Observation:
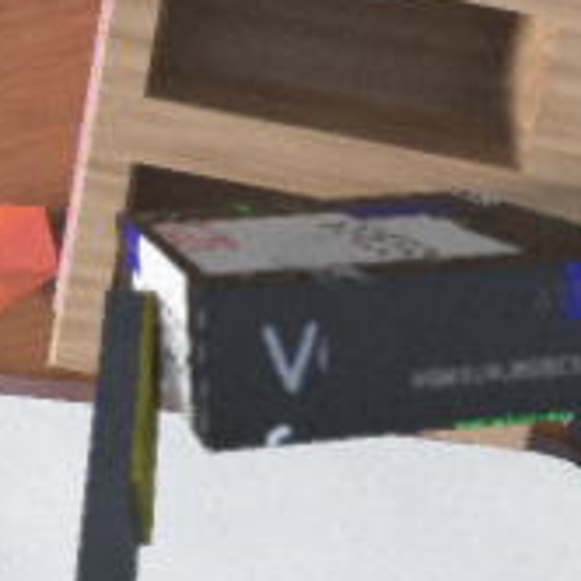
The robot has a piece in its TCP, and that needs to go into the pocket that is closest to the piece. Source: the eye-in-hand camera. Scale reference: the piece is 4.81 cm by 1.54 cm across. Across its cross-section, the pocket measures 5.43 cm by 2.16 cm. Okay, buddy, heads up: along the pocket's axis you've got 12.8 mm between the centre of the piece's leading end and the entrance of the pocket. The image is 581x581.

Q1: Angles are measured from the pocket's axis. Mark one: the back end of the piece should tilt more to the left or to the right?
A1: left
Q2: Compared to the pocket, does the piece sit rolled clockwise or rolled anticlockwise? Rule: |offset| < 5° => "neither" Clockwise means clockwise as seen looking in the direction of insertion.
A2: anticlockwise
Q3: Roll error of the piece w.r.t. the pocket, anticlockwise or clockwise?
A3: anticlockwise
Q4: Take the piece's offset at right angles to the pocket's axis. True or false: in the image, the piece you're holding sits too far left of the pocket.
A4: True
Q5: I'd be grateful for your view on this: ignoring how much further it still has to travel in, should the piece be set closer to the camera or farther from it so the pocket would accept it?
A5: farther
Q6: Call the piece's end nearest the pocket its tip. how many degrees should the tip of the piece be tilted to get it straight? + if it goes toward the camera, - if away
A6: +6.8°
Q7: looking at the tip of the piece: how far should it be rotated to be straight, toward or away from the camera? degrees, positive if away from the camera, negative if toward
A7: -6.8°
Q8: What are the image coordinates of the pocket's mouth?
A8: (305, 269)
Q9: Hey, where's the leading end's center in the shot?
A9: (295, 257)
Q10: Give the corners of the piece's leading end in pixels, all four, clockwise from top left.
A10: (115, 212), (463, 189), (465, 299), (122, 326)
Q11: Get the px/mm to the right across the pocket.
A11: 6.9
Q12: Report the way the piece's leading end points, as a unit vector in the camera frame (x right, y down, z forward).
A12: [-0.22, -0.19, 0.96]
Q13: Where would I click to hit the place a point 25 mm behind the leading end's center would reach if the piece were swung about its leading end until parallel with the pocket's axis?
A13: (300, 314)
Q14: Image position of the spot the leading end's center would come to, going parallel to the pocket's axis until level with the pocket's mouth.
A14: (293, 232)
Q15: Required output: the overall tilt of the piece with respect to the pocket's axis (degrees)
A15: 14.1
